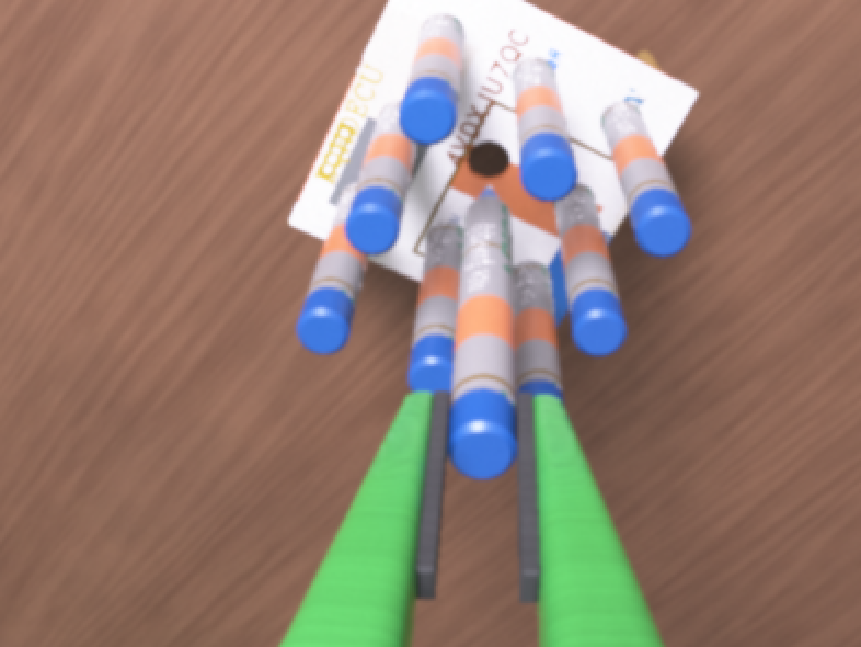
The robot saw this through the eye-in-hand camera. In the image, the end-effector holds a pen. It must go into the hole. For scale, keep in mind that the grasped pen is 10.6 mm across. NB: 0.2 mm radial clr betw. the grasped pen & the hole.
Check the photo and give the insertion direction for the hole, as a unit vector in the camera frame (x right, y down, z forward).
[0.06, -0.53, 0.85]
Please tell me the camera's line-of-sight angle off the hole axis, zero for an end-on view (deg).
20°
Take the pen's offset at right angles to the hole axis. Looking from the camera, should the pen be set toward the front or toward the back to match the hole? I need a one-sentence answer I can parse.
It should be set toward the front.
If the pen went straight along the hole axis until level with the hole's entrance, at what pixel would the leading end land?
[488, 174]
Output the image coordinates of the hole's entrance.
[489, 161]
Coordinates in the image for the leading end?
[488, 187]
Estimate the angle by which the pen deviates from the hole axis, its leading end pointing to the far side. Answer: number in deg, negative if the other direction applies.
1
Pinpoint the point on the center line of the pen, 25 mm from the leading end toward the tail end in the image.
[488, 226]
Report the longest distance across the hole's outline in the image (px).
44 px
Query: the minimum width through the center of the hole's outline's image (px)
41 px
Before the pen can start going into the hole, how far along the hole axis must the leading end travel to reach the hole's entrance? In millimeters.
9 mm
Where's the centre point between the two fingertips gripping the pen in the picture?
[483, 405]
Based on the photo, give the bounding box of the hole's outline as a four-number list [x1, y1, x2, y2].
[467, 140, 510, 181]
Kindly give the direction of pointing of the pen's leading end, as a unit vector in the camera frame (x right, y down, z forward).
[0.06, -0.52, 0.85]
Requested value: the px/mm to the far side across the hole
3.7
